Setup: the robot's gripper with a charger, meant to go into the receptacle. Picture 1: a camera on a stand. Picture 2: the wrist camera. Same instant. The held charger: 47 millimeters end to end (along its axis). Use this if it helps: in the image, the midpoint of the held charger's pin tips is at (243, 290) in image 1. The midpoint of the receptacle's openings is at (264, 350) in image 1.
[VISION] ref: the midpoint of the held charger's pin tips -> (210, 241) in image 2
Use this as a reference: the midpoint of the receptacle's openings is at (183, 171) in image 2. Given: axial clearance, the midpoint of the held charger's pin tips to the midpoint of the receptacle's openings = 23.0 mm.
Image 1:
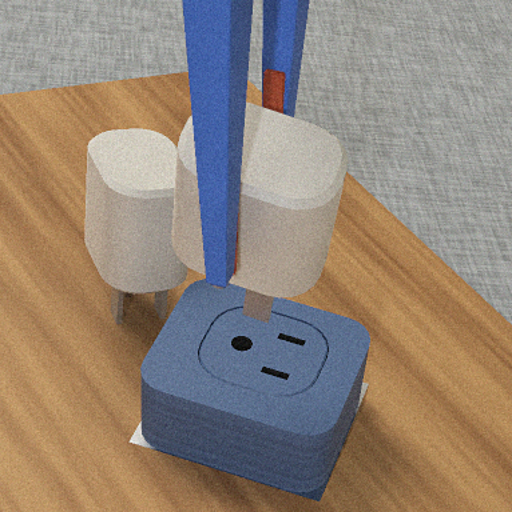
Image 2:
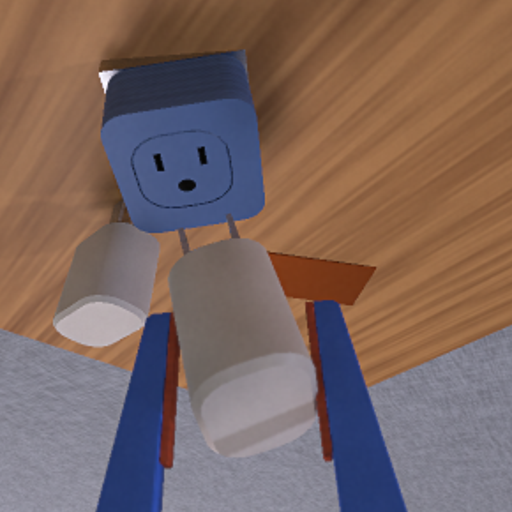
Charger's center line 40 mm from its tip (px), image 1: (261, 172)
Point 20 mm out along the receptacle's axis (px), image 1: (269, 290)
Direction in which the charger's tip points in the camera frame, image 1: [-0.16, 0.49, 0.86]
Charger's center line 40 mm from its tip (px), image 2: (251, 381)
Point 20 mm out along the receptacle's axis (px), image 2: (186, 224)
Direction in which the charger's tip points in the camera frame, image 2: [-0.24, -0.55, 0.80]
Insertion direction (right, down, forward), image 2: [-0.11, -0.65, 0.75]
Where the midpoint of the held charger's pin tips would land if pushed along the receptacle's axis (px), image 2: (204, 180)
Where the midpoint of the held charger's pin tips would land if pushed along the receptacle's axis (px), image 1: (238, 358)

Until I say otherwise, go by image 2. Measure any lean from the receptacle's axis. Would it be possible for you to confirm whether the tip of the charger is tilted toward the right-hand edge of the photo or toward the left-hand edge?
It is tilted toward the left-hand edge.

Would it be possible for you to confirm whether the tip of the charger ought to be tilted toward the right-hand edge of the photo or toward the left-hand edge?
It ought to be tilted toward the right-hand edge.

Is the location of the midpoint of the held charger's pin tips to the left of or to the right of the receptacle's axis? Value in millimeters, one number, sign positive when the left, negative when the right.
-5.9

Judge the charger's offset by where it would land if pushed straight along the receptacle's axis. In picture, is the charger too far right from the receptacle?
Yes

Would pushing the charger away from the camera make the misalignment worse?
Yes

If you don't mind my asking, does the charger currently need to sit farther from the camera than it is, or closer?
closer

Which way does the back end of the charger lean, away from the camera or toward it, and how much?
Toward the camera, 6 degrees.

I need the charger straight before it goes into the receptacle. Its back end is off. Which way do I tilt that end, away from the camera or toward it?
Away from the camera.
